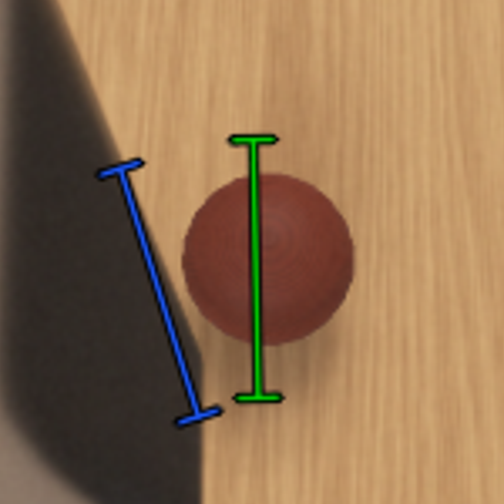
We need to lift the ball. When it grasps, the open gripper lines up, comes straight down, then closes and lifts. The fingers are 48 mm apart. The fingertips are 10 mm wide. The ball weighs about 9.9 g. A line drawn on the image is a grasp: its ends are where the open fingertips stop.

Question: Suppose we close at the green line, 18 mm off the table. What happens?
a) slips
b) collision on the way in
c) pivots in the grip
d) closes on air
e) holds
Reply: e
